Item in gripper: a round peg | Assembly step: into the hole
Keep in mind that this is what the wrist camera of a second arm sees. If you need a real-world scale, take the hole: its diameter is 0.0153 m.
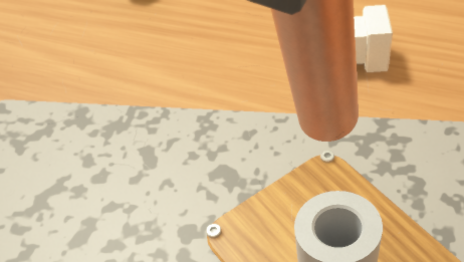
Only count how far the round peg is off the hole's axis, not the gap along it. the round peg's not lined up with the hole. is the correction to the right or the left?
to the right

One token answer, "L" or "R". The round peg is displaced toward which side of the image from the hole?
L

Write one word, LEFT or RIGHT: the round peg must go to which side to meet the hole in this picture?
RIGHT

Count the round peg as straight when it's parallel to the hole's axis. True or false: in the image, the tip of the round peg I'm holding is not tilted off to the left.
True

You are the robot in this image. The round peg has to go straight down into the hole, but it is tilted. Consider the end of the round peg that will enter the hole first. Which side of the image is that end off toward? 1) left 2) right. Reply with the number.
2

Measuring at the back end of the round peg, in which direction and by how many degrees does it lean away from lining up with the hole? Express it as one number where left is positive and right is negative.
+4°

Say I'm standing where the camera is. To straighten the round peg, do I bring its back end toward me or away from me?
Away

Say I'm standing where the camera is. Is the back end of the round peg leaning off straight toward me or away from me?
Toward

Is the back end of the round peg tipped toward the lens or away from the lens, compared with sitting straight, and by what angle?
Toward the lens, 13°

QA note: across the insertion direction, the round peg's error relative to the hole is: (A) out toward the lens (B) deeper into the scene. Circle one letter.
B
